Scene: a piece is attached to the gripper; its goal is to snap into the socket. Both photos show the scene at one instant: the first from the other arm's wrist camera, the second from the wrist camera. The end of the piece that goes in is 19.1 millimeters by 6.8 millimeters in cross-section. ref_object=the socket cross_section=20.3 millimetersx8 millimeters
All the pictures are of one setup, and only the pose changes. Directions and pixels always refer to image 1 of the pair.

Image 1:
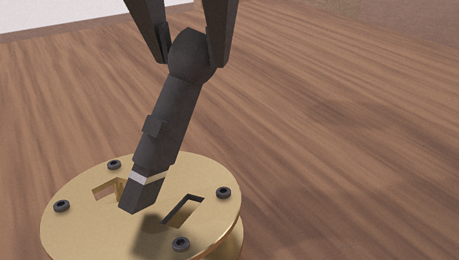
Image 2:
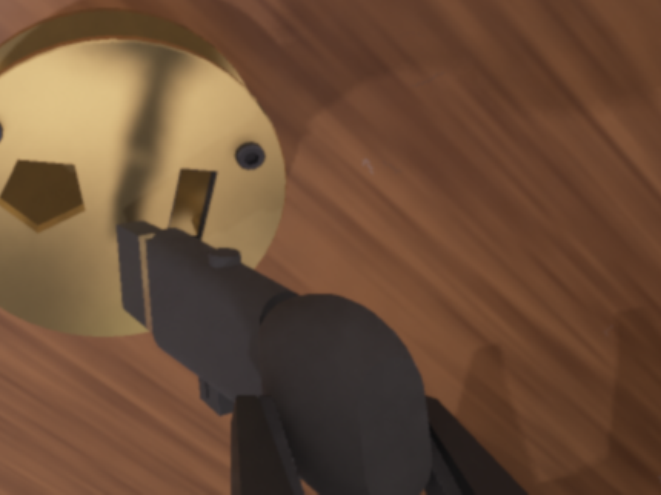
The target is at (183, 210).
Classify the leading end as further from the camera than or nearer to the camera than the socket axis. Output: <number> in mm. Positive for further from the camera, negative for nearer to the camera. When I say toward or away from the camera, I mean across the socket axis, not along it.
-0.2
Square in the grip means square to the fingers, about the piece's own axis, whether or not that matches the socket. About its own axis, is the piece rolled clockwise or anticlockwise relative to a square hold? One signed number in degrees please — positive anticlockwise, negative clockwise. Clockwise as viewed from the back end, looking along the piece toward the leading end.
4
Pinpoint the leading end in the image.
(136, 205)
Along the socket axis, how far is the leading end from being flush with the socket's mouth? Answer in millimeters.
7.0 mm

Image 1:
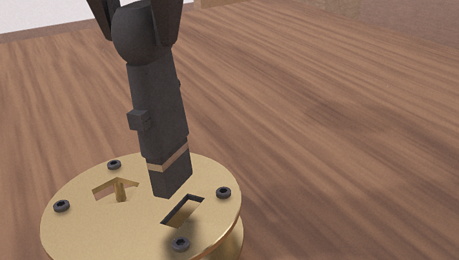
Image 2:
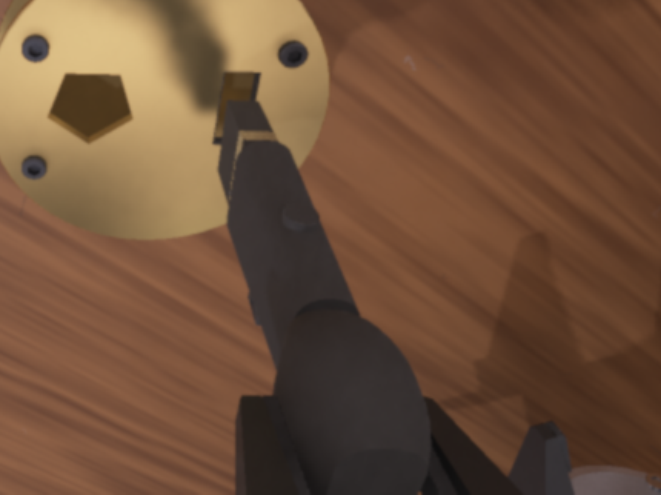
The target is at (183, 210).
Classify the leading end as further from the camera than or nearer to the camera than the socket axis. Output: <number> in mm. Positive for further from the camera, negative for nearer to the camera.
2.2
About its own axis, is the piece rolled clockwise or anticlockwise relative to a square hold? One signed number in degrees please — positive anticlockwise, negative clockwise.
0
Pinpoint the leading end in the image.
(174, 185)
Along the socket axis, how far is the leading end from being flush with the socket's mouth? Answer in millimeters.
11.5 mm

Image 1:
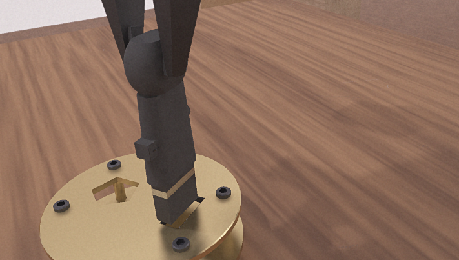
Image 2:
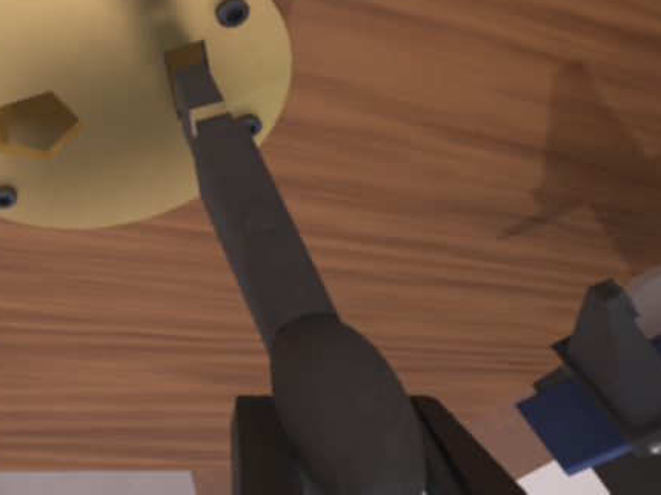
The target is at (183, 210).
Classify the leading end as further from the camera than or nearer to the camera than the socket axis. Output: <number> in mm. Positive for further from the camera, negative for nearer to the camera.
-1.4
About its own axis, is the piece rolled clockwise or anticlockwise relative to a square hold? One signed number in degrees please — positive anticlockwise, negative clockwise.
14
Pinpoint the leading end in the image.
(178, 208)
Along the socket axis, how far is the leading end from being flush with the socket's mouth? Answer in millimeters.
2.1 mm

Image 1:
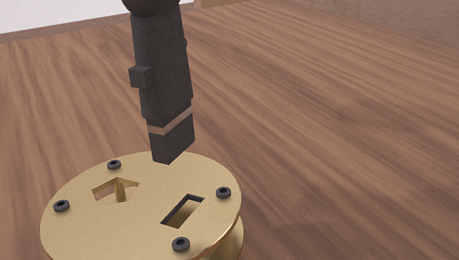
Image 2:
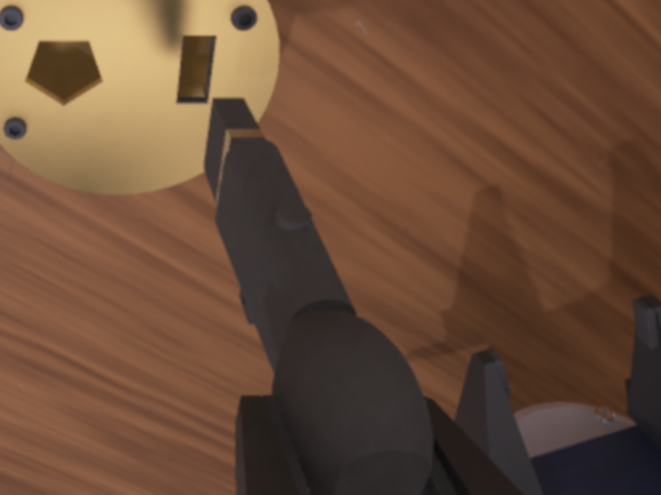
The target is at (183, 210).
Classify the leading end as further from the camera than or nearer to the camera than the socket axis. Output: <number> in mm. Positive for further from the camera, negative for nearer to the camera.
0.0
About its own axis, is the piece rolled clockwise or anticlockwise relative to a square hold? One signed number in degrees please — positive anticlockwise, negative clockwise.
0
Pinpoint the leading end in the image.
(174, 151)
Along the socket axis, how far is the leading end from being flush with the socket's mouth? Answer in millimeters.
28.4 mm

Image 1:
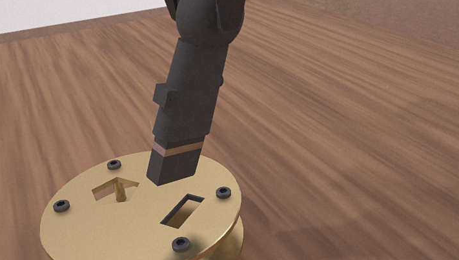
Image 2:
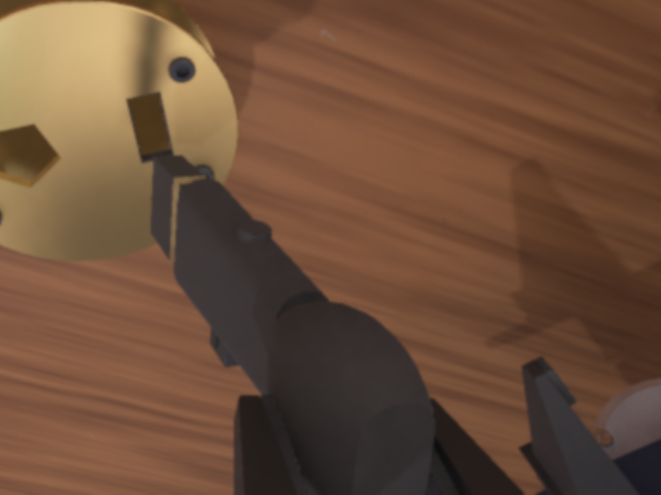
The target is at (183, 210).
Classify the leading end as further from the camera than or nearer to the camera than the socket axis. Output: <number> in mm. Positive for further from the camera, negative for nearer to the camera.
-3.3
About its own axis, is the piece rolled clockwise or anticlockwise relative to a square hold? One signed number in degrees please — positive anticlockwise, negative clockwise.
0
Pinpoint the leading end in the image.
(170, 176)
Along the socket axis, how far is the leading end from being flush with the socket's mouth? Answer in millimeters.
19.6 mm
